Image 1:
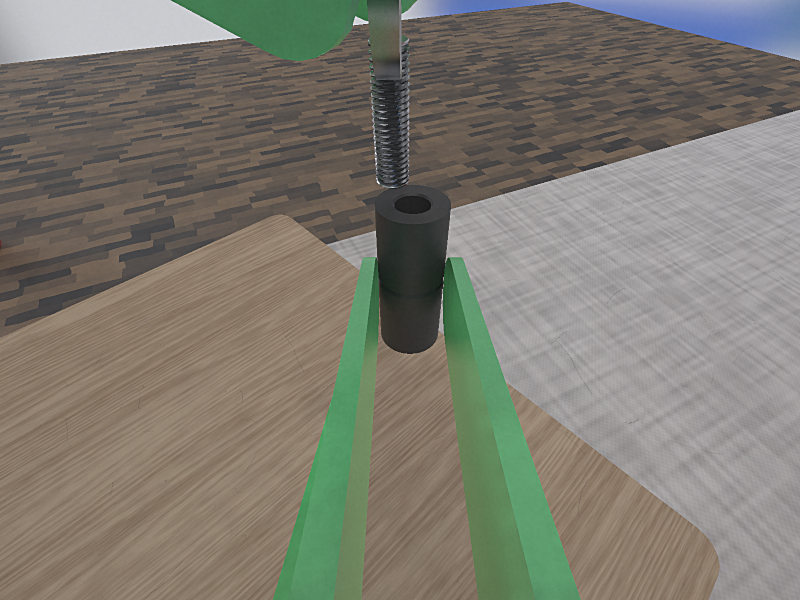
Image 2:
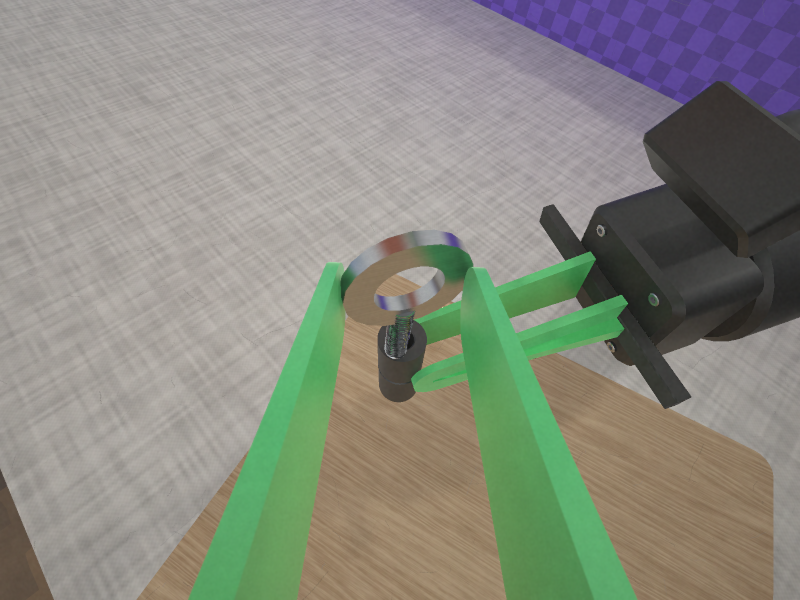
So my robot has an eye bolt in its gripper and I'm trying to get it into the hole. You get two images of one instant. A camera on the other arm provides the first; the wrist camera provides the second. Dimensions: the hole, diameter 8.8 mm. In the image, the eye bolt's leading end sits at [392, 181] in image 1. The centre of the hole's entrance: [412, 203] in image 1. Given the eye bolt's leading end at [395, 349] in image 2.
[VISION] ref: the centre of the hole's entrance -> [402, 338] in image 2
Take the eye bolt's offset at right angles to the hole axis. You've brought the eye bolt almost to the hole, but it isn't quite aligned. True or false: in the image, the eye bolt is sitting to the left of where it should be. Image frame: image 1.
True

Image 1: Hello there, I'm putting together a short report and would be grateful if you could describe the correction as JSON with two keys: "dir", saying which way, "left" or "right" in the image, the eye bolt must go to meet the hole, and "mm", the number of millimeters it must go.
{"dir": "right", "mm": 4.8}

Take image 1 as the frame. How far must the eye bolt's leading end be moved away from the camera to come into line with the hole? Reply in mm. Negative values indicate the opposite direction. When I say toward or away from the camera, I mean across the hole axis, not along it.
-4.1

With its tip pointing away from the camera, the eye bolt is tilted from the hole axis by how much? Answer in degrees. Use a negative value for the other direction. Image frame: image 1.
3

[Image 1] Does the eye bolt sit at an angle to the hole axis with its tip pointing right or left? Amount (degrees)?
1° right
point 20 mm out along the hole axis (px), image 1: [415, 115]
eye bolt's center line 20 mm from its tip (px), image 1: [390, 91]
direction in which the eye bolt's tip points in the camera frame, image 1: [0.01, 0.69, 0.73]
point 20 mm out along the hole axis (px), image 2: [404, 310]
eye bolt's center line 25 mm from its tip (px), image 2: [401, 313]
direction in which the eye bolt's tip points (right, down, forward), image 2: [-0.08, 0.53, 0.84]
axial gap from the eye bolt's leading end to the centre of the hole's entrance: 3.5 mm
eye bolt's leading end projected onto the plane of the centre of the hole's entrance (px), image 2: [395, 353]
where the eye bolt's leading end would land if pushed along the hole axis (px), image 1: [392, 194]

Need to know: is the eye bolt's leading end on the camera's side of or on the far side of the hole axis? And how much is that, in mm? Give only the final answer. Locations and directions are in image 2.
6.0 mm to the camera's side

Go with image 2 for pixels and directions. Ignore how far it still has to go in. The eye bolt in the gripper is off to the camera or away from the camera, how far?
To the camera, 6.0 mm.
